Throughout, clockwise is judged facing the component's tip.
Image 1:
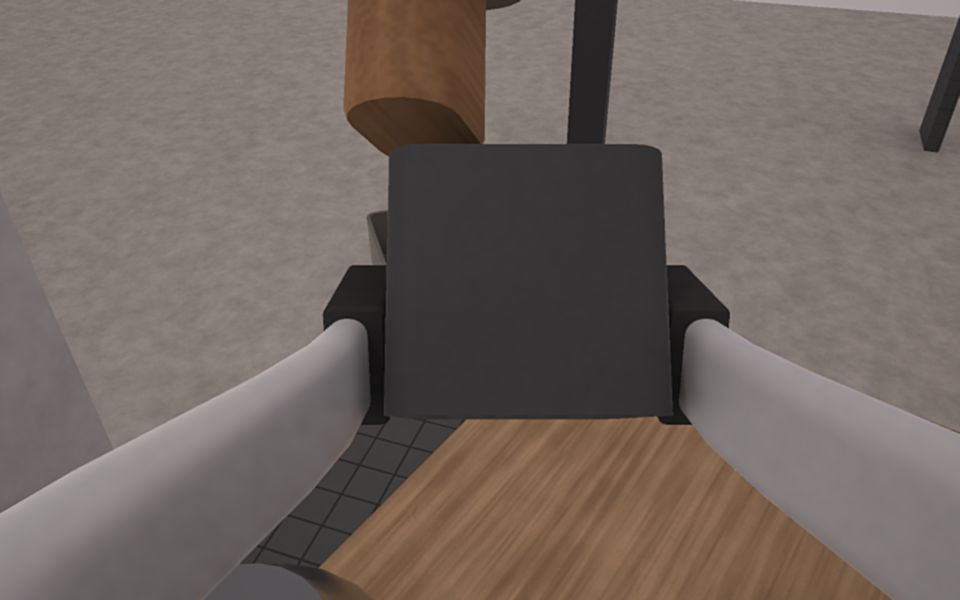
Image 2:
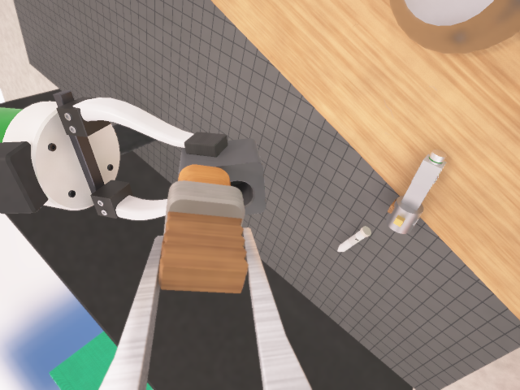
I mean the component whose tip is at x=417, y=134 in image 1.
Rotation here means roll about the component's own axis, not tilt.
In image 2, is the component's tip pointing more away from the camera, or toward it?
away
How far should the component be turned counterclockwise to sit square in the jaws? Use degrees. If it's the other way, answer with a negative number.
-13
